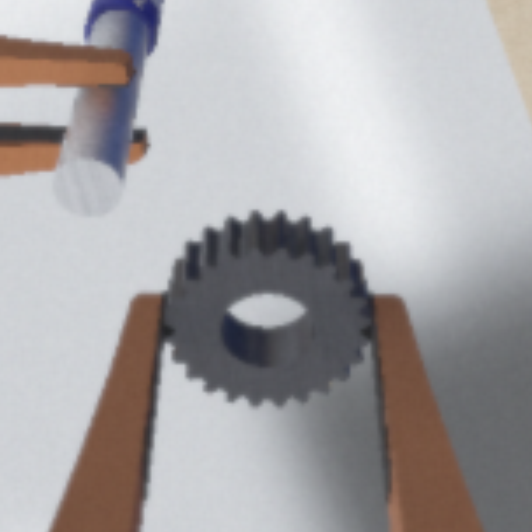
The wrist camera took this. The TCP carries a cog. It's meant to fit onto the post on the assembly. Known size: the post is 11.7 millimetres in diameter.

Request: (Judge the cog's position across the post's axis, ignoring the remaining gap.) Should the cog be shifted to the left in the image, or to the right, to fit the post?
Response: It should be shifted to the left.

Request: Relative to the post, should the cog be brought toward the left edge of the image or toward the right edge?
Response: It should be brought toward the left edge.

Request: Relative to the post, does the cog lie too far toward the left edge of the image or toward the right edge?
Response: It lies too far toward the right edge.
